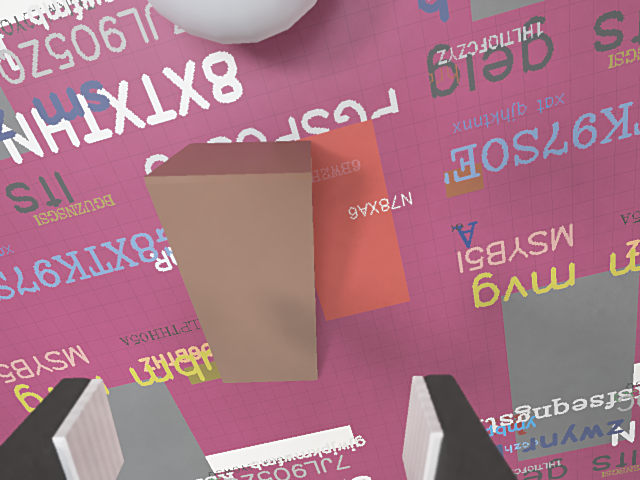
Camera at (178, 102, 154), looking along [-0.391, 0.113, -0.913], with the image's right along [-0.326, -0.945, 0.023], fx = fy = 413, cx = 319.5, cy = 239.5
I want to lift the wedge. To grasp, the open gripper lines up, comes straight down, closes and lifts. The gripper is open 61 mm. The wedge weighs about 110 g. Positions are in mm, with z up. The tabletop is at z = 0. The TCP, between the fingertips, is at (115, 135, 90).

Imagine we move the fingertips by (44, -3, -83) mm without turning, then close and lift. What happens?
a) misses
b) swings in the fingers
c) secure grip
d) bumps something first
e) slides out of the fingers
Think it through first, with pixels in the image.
Open fingertips: (159, 141) and (333, 142)
Their height above the table: 8 mm
Way in: clear.
The fingers overlap it by 38 mm from their tips.
Width at the pads: 44 mm
Once gripped, the pads press on it head-on.
Weight: about 110 g
Center of mass: (254, 256), 37 mm horizontally from the middle of where it's gripped
The pads can hold that.
Answer: c

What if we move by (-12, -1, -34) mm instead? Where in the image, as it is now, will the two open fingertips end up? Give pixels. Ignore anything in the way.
(188, 355) and (395, 354)

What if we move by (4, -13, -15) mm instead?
(184, 345) and (444, 343)

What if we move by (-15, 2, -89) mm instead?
(220, 276) and (365, 275)

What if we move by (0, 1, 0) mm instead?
(109, 422) and (401, 419)

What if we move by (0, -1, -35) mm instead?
(170, 321) and (383, 319)
